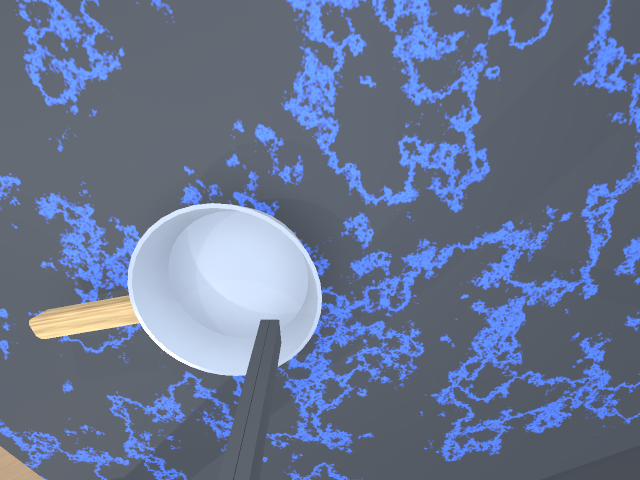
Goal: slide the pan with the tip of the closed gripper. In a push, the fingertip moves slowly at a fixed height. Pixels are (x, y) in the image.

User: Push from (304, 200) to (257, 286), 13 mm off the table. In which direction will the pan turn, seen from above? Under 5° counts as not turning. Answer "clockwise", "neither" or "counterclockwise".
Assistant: clockwise
